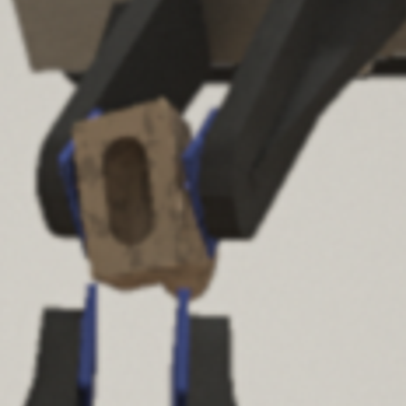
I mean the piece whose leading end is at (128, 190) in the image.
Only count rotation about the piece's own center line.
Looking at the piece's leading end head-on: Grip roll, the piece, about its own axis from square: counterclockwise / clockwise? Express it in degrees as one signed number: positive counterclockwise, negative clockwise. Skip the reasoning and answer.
+12.8
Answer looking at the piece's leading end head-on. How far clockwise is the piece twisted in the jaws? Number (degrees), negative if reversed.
-12.8
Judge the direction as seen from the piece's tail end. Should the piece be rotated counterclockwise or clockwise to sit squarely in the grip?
Counterclockwise
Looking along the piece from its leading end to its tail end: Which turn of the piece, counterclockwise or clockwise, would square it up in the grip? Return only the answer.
Clockwise
